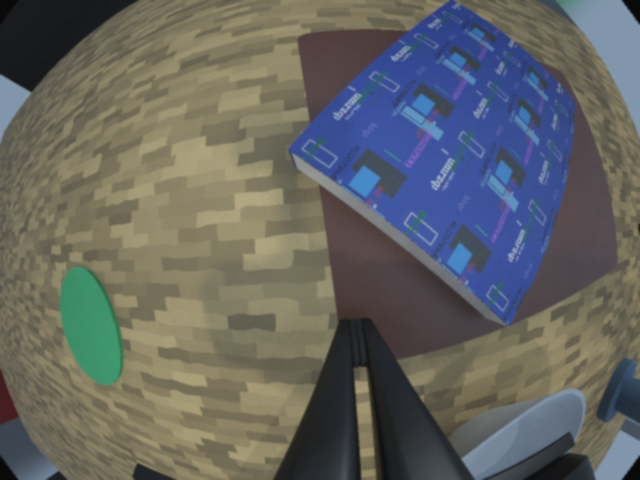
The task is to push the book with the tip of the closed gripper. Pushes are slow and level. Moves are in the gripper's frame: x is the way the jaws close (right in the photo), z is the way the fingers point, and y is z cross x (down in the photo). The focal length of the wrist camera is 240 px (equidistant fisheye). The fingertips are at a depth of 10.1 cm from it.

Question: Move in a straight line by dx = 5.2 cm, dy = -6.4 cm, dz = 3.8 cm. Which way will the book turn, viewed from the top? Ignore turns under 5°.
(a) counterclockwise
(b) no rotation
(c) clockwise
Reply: b
